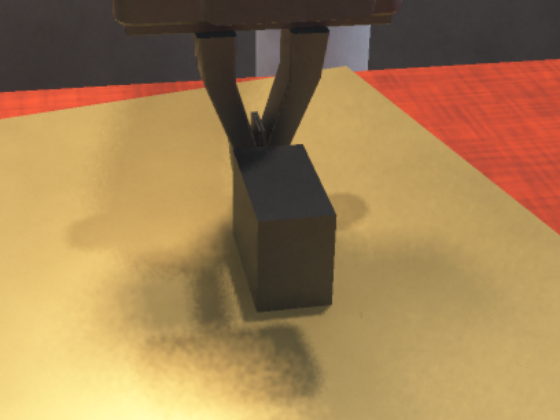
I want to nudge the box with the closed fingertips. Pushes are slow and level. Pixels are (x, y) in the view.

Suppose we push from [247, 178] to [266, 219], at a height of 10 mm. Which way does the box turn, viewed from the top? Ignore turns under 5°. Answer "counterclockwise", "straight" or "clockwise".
straight
